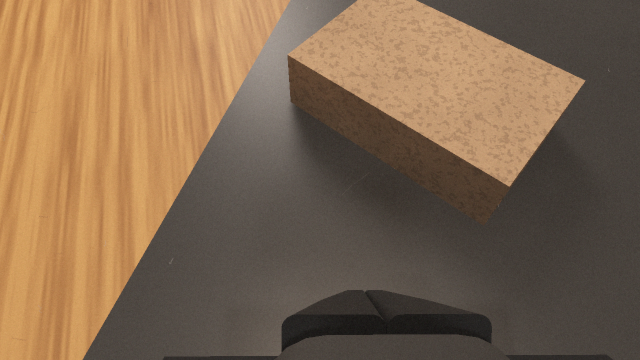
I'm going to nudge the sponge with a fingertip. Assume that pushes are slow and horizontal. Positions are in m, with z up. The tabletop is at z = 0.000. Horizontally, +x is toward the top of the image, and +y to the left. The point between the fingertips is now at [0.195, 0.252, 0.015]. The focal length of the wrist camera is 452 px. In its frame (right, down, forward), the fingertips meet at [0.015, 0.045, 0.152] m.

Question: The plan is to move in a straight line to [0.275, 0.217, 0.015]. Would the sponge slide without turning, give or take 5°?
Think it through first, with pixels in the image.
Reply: The push goes from [364, 314] to [436, 130].
In the image, it goes mostly up.
The center of mass is at [426, 92].
The push's line passes right of the center of mass.
Pushing up, right of the center of mass, turns it counterclockwise.
Answer: No
